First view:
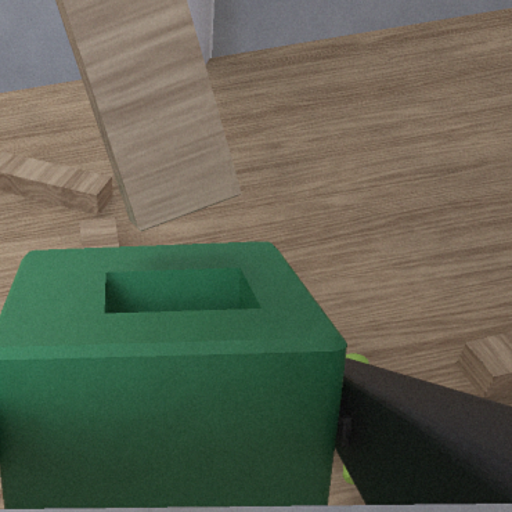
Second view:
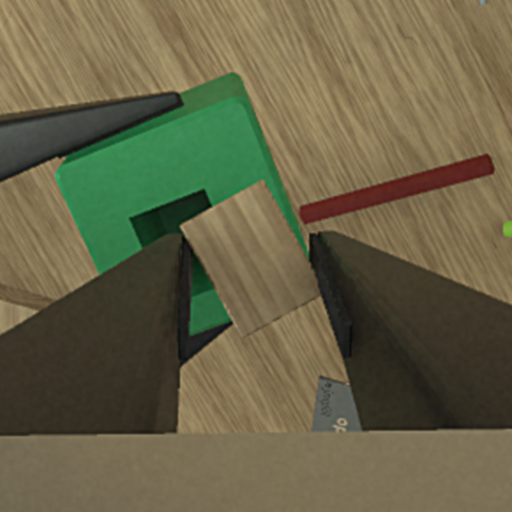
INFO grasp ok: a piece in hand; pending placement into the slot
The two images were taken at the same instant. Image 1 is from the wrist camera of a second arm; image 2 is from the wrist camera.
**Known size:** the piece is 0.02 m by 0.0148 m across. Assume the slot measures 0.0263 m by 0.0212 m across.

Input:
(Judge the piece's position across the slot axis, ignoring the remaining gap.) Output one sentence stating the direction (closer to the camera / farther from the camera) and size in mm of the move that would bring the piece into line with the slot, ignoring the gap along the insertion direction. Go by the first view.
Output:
Move it 15.0 mm closer to the camera.

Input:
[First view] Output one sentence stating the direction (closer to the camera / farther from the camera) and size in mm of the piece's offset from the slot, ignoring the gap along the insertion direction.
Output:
The piece is 15.0 mm farther from the camera.

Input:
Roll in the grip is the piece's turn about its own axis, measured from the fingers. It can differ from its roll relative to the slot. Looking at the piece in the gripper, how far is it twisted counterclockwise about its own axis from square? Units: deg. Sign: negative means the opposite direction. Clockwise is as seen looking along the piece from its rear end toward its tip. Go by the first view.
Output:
28

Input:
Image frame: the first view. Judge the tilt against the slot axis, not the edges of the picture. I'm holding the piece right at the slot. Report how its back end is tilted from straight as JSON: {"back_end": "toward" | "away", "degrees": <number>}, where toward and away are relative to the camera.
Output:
{"back_end": "away", "degrees": 4}

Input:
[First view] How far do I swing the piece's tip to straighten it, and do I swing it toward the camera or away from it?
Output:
4°, away from the camera

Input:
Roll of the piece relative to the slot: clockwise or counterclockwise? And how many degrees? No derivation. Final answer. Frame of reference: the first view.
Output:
Counterclockwise, 7°

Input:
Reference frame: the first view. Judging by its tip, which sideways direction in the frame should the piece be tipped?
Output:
Left
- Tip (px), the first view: (182, 209)
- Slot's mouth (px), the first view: (177, 288)
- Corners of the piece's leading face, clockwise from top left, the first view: (130, 222), (221, 188), (242, 194), (140, 232)
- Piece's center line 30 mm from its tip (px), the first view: (134, 54)
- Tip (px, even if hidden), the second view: (244, 249)
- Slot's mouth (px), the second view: (185, 248)
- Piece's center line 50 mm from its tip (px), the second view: (248, 254)
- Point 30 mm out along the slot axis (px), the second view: (182, 291)
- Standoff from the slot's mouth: 11.0 mm
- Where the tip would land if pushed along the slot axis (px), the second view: (242, 236)
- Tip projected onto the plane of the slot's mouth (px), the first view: (182, 262)

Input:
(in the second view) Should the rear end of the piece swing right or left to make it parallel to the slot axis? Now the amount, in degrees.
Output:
Right, 1°
